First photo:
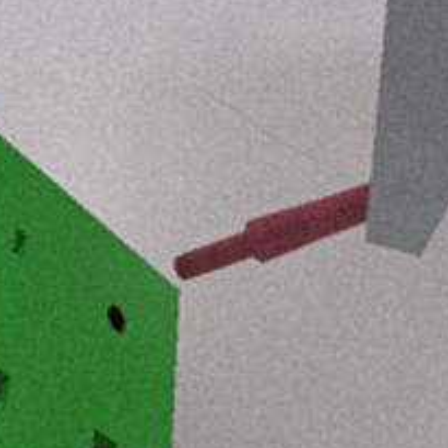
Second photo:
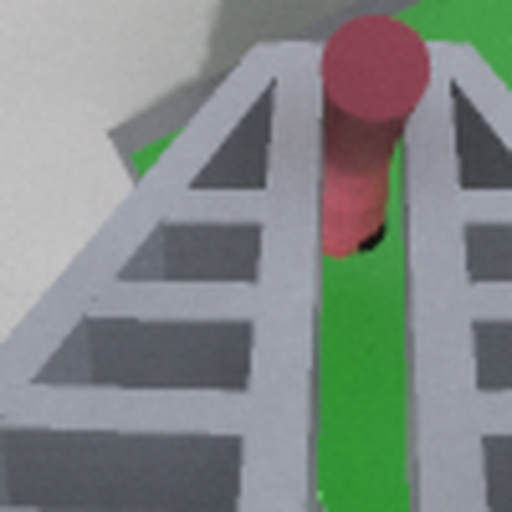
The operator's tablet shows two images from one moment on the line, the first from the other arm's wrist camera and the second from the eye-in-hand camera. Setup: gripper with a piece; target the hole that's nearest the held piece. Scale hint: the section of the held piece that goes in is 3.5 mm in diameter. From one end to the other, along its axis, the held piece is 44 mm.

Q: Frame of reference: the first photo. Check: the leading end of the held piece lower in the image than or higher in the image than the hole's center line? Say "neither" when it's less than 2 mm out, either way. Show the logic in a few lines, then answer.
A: Tip at (181,268), hole at (116,318)
Gap along the axis ≈ 11.6 mm
Pushed straight in, it lands at (110,294)
Its miss has a component of 24.7 px up in the image
Scale that way ≈ 7.39 px/mm
Offset = 24.7 / 7.39 = 3.3 mm
Final answer: Higher
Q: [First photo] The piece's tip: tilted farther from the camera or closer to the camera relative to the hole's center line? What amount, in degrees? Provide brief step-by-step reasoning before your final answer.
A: If it were straight, the piece would be seen about 62° from end-on
It's seen about 59° from end-on
Its tail end leans 62 - 59 = 3° closer to the camera, so its tip points farther from the camera
Final answer: Farther, 3°
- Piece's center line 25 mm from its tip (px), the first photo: (362,203)
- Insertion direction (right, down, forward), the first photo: [-0.74, 0.30, 0.60]
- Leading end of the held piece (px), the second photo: (338,235)
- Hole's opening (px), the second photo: (360,227)
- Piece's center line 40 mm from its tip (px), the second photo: (371,86)
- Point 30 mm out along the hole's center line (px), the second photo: (360,133)
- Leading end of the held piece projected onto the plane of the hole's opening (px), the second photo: (340,263)
